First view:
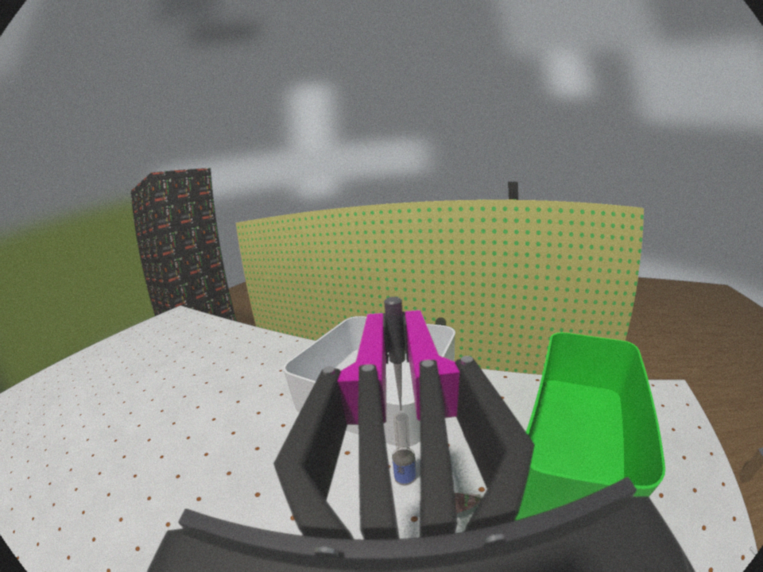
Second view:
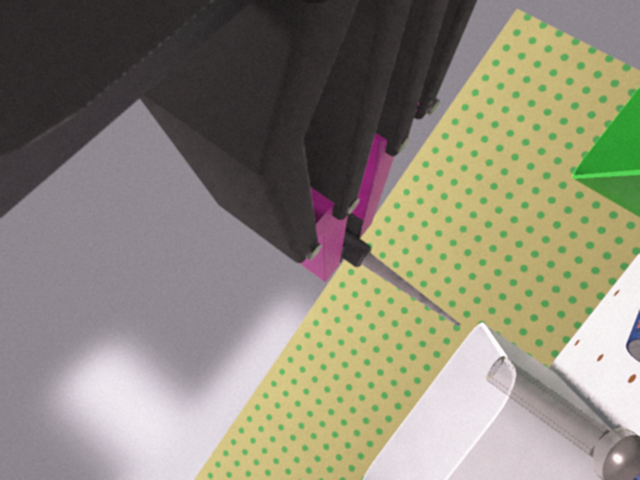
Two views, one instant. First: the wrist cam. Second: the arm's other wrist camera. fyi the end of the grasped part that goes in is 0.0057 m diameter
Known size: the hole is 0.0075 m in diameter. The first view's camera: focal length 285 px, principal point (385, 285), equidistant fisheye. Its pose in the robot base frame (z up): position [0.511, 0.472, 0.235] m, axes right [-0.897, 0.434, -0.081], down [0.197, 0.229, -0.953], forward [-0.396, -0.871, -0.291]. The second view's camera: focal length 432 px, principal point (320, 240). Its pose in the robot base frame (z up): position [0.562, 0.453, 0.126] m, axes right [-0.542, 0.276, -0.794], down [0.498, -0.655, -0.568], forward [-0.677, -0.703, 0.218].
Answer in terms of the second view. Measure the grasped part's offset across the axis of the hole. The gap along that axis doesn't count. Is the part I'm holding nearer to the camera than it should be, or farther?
It's nearer than it should be.

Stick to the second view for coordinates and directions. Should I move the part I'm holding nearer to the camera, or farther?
I should move it farther.
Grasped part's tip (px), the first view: (400, 410)
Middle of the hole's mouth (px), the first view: (400, 417)
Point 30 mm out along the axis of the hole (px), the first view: (398, 387)
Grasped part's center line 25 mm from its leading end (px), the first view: (398, 381)
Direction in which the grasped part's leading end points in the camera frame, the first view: [0.08, 0.95, 0.30]
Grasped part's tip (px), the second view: (459, 325)
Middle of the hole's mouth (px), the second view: (495, 367)
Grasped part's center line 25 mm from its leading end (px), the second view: (400, 283)
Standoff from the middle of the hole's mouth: 20.7 mm
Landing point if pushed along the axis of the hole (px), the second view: (512, 362)
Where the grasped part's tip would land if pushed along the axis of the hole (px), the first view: (402, 430)
